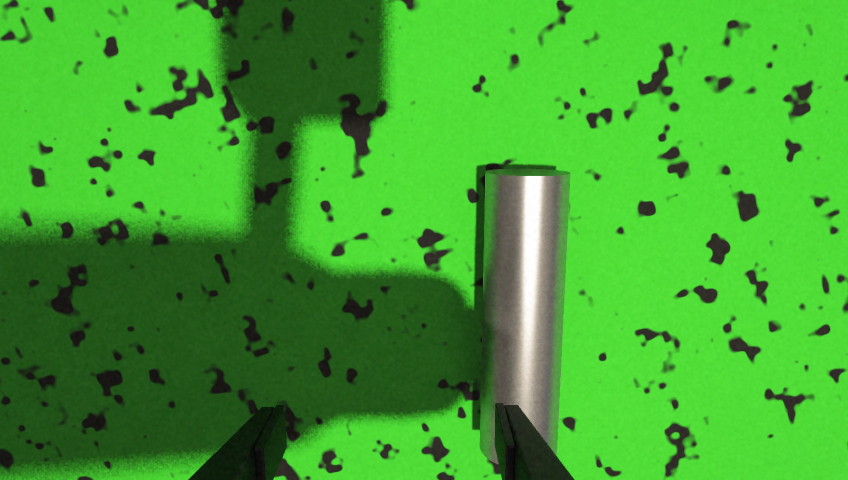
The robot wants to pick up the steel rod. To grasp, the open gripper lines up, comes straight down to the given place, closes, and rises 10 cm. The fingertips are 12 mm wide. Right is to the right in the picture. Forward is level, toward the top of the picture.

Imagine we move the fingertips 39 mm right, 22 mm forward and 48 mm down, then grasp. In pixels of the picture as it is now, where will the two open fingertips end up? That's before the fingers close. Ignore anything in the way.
[430, 294] and [596, 292]

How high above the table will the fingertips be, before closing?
9 mm

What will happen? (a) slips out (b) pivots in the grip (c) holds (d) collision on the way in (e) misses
c

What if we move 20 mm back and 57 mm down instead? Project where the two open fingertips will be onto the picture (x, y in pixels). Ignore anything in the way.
[322, 399] and [476, 397]

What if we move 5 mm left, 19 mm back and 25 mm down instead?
[291, 442] and [469, 441]

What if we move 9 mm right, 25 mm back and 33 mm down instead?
[340, 446] and [510, 444]

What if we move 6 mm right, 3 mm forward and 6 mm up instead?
[302, 426] and [520, 425]

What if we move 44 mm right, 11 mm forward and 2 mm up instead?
[450, 391] and [664, 389]
